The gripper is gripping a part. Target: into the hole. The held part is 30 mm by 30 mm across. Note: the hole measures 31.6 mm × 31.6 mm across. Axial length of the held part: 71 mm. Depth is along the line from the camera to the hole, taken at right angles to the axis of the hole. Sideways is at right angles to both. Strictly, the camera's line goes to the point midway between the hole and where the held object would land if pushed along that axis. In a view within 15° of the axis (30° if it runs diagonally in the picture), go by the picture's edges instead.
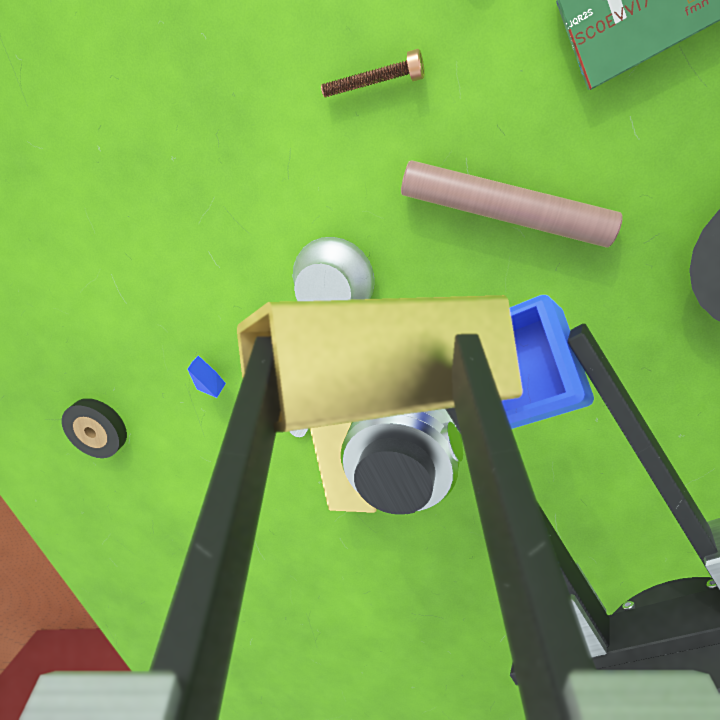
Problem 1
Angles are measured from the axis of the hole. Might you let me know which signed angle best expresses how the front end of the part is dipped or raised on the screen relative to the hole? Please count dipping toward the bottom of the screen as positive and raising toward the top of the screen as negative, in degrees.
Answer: -21°
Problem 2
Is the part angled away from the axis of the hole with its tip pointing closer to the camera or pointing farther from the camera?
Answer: Closer
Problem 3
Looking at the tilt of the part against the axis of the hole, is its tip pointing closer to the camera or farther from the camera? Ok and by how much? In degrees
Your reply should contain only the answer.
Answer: Closer, 25°
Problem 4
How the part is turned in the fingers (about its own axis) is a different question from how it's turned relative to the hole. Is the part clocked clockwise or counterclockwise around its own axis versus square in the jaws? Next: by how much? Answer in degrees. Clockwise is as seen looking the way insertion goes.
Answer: Counterclockwise, 15°
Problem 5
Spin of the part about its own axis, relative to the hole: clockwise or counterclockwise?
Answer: Clockwise
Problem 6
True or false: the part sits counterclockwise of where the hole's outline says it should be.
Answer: False.
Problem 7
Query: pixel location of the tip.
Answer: [481, 353]
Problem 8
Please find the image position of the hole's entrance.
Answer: [506, 363]
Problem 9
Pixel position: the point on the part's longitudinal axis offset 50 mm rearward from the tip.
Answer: [335, 366]
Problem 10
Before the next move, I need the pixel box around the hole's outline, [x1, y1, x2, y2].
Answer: [453, 305, 566, 420]
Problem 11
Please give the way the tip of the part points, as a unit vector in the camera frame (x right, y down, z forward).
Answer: [0.88, -0.08, 0.47]
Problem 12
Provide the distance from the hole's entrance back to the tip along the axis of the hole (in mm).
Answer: 28.0 mm
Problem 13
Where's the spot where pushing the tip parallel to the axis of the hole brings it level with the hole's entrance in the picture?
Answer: [508, 364]
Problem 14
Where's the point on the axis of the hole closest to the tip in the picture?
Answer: [479, 352]
